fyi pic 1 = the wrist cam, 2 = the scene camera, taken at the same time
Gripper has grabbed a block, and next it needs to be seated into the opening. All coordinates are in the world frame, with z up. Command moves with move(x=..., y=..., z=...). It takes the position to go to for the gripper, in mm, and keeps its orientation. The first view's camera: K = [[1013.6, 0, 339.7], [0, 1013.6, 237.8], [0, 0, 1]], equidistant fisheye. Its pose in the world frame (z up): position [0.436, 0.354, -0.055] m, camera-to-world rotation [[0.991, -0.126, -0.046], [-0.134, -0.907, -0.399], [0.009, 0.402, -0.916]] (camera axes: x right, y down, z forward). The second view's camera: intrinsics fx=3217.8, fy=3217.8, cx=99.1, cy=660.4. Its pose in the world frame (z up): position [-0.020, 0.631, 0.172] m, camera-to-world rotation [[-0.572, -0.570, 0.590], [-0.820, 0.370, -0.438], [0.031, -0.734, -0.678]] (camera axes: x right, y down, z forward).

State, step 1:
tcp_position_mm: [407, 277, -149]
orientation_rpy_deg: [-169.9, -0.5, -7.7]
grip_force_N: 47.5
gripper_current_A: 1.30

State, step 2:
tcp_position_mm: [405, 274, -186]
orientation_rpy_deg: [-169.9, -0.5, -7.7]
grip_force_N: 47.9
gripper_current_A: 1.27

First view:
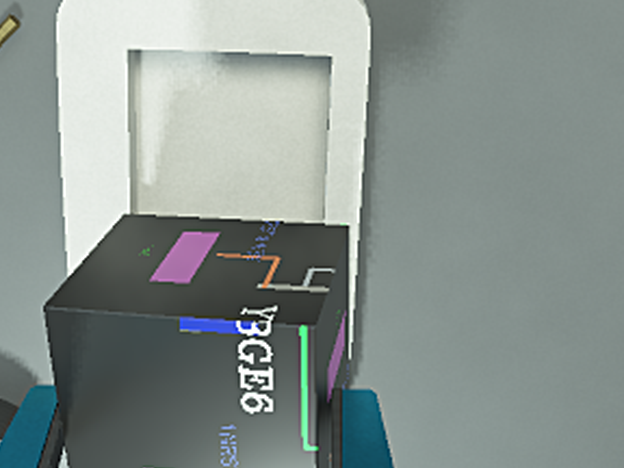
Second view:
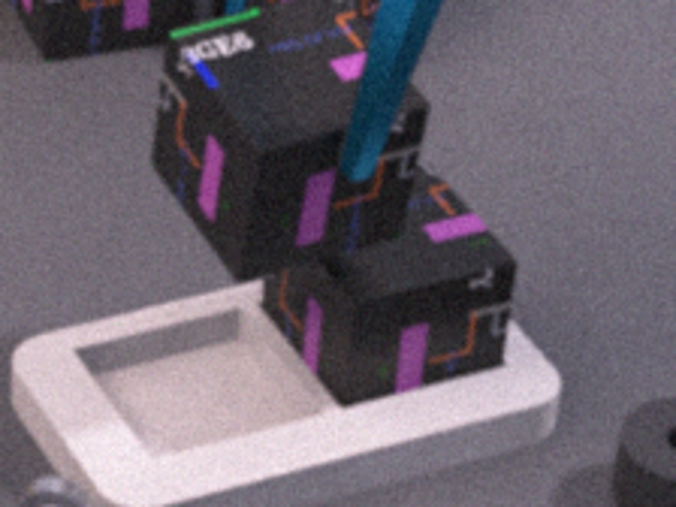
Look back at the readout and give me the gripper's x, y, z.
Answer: [405, 274, -186]
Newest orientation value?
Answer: [-169.9, -0.5, -7.7]
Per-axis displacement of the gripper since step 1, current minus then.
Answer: [-2, -3, -37]
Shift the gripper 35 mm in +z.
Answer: move(x=405, y=274, z=-151)
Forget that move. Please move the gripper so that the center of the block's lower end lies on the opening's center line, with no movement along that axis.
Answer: move(x=403, y=293, z=-186)
